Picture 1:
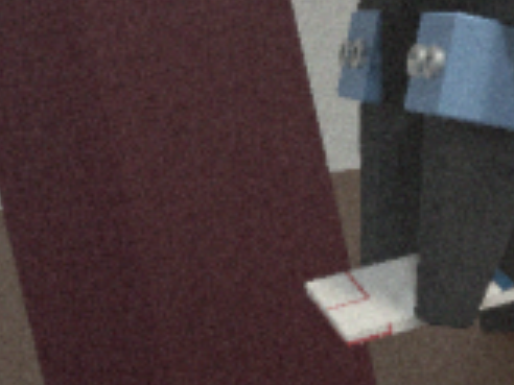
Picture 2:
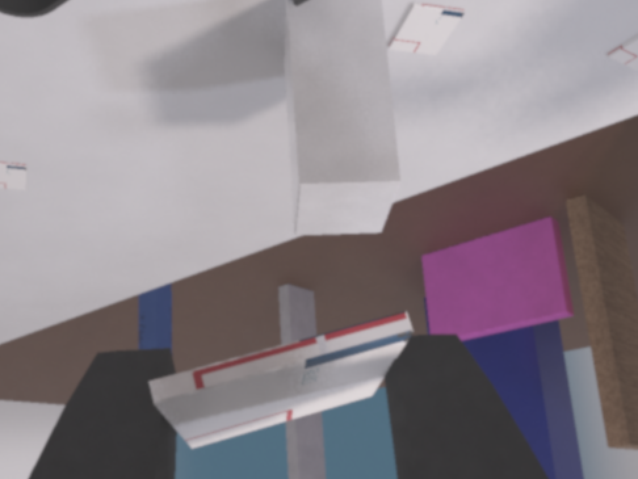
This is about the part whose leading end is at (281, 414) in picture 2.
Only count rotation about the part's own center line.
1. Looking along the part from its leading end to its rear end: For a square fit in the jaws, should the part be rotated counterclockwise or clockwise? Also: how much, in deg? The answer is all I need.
counterclockwise, 13 degrees

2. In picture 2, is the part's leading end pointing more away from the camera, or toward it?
away
